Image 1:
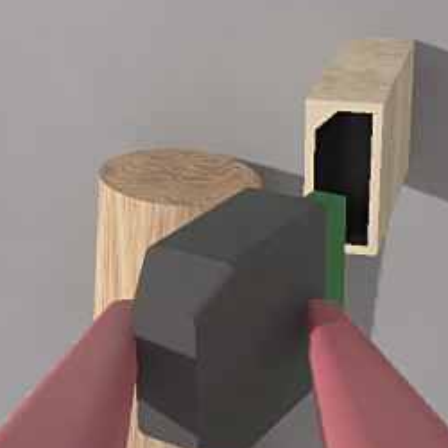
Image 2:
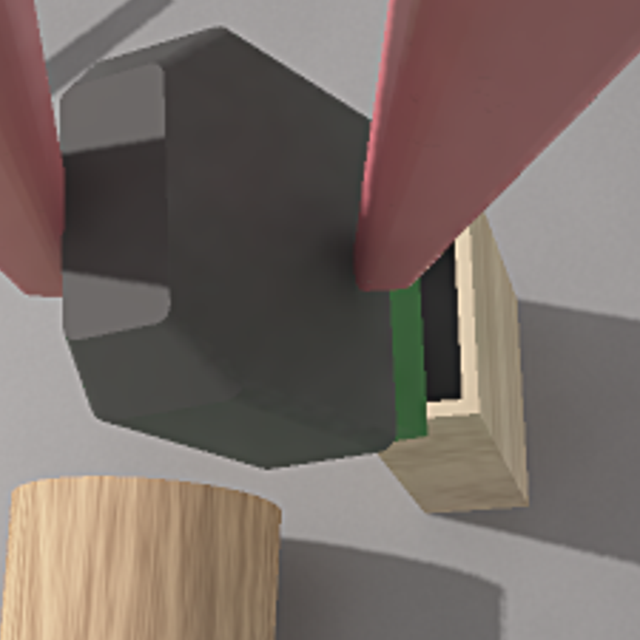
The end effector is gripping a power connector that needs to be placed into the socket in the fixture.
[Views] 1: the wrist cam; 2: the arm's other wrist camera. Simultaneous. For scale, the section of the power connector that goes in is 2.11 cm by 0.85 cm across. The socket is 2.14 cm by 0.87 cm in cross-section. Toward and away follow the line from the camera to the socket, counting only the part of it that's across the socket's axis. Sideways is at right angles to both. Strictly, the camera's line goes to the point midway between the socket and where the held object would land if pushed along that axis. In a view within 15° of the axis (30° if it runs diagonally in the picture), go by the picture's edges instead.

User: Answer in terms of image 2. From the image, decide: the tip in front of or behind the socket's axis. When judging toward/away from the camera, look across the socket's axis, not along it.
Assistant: In front

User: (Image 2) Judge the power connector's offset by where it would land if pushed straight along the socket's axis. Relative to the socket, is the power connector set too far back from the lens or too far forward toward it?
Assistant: Too far forward toward the lens, 6.2 mm.

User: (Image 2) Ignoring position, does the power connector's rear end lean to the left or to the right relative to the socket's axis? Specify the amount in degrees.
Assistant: 17° left

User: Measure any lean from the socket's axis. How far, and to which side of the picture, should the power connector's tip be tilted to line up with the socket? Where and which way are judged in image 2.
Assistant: 17° to the left
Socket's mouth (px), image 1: [341, 178]
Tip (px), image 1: [318, 259]
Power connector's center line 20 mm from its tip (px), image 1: [247, 314]
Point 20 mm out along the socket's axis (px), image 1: [318, 225]
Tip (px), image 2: [377, 322]
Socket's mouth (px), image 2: [409, 292]
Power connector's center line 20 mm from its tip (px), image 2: [255, 267]
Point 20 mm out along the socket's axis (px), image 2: [371, 220]
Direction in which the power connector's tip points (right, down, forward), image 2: [0.56, 0.15, 0.81]
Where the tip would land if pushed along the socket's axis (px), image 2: [405, 368]
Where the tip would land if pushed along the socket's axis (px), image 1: [335, 222]
